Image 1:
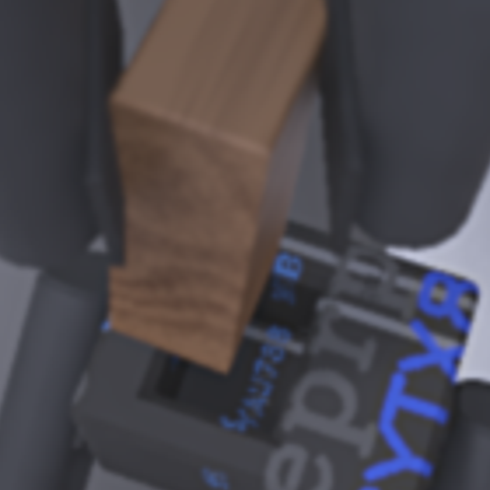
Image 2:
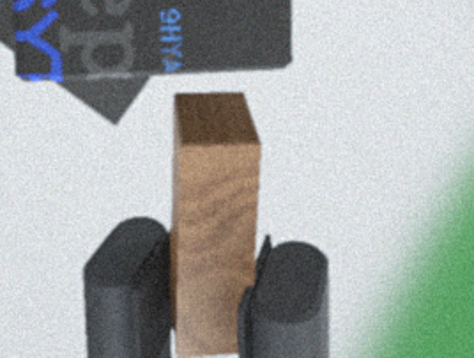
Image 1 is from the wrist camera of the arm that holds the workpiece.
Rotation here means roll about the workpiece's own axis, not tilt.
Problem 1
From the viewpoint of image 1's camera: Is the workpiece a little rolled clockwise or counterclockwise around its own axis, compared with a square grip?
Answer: Clockwise
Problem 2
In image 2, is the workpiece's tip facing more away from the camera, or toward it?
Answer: Toward
